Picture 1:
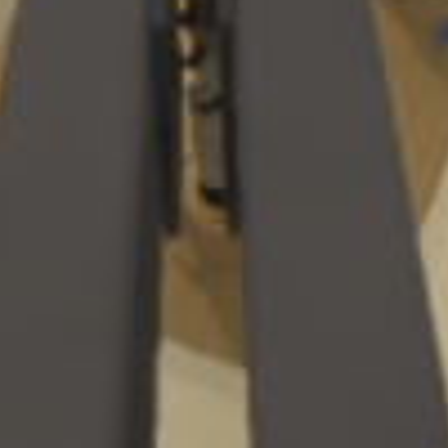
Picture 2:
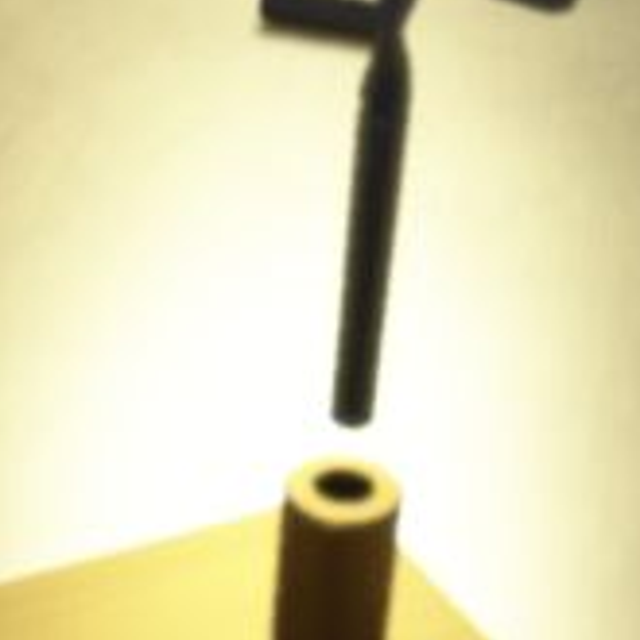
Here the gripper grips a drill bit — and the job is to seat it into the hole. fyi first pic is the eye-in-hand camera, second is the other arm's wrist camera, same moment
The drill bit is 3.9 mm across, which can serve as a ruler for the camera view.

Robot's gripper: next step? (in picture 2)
It's lined up and straight, so slide it straight in.
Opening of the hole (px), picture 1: [220, 186]
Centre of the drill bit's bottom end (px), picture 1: [217, 171]
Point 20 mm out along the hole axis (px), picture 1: [214, 136]
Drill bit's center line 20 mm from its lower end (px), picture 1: [210, 116]
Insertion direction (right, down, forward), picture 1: [-0.03, 0.44, 0.90]
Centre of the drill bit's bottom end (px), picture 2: [351, 421]
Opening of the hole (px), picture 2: [344, 485]
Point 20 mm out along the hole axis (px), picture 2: [366, 266]
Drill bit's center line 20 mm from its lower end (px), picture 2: [375, 192]
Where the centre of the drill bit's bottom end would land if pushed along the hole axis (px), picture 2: [344, 487]
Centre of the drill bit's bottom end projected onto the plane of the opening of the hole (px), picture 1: [218, 185]
